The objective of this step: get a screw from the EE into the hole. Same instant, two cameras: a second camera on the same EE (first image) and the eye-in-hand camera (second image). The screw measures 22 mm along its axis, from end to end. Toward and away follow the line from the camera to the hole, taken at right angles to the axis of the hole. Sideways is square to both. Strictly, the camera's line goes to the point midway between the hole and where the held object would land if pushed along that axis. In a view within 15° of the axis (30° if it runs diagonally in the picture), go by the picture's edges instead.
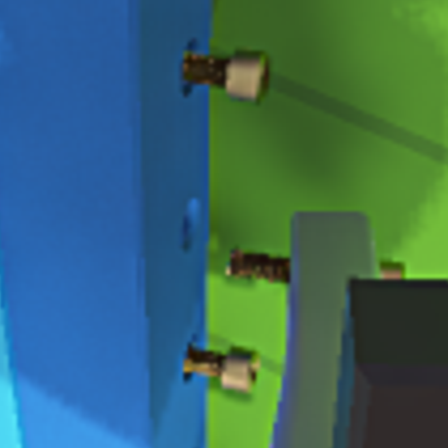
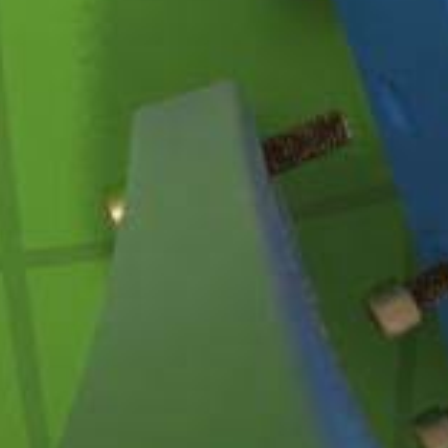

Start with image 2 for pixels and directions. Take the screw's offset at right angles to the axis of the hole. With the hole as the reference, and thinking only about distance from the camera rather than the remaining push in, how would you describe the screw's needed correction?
Further from the camera
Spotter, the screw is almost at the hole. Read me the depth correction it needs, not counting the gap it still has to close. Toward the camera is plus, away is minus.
-3.6 mm
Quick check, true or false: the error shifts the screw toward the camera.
True
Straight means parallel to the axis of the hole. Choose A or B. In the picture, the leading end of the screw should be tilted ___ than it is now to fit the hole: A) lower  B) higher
B
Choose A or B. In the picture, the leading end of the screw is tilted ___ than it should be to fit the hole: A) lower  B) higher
A
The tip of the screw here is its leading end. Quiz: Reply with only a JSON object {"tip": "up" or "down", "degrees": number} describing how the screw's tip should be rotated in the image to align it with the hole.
{"tip": "up", "degrees": 3}
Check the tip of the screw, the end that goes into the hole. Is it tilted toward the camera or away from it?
Toward the camera
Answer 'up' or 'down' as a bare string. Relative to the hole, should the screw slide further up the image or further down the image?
down
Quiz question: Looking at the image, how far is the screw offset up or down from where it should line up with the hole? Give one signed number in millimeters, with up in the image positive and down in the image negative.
+1.1 mm
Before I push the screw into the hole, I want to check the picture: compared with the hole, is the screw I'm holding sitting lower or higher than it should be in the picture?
higher
